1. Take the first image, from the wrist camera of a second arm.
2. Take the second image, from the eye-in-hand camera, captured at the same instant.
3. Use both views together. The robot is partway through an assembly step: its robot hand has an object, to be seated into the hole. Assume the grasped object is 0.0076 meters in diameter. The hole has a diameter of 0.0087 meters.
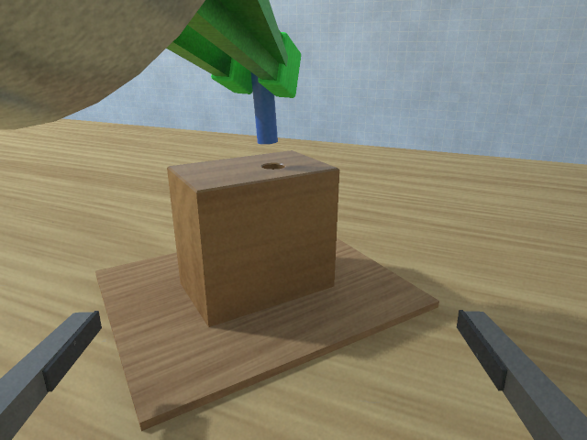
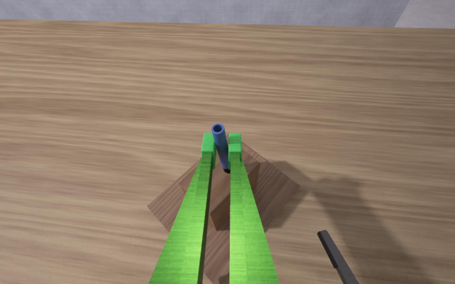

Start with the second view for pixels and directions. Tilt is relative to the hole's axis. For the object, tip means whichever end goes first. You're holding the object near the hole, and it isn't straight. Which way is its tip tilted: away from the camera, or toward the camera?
away
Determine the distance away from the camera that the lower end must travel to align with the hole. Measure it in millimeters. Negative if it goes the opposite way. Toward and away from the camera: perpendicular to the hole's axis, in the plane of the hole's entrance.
1.4
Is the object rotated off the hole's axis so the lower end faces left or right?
right
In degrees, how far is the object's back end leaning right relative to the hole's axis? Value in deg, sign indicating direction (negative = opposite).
-3.2
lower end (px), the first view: x=267, y=142
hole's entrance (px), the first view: x=273, y=165
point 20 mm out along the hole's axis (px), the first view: x=272, y=112
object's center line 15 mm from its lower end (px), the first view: x=264, y=100
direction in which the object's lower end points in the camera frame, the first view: [0.06, 0.92, 0.40]
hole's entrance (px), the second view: x=229, y=168
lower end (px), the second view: x=226, y=164
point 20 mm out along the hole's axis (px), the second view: x=227, y=155
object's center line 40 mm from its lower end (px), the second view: x=219, y=135
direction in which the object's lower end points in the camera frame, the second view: [0.10, 0.52, 0.85]
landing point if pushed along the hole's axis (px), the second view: x=227, y=170
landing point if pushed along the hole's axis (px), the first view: x=268, y=166
